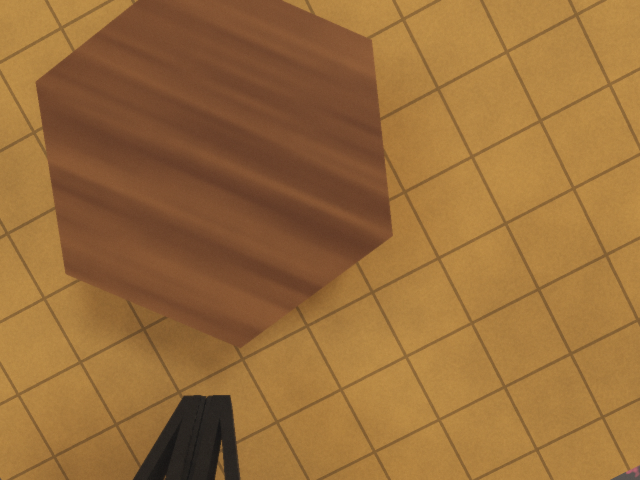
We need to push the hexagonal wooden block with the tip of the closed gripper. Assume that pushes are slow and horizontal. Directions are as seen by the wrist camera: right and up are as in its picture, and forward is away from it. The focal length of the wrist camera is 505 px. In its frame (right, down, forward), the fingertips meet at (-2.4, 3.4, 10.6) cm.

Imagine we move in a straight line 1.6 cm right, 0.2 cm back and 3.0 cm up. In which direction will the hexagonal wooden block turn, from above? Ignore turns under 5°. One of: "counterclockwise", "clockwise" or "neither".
counterclockwise

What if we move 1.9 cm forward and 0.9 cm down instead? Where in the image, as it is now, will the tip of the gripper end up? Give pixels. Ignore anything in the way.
(225, 413)

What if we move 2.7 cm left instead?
(78, 401)

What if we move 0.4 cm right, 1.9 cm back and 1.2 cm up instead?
(204, 368)
